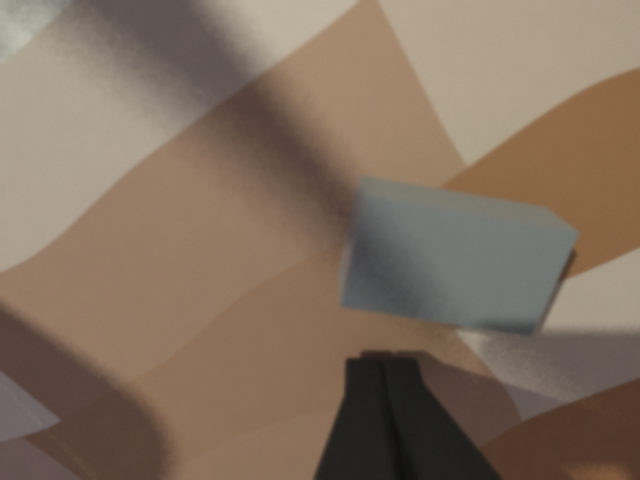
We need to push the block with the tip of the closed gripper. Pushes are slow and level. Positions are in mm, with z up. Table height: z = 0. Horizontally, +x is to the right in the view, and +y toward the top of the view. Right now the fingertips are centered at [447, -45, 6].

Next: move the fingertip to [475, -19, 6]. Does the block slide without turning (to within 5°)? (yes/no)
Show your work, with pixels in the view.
The push goes from [379, 382] to [512, 294].
In the view, it goes mostly right.
The center of mass is at [445, 255].
The push's line passes below the center of mass.
Pushing right, below the center of mass, turns it counterclockwise.
Answer: no
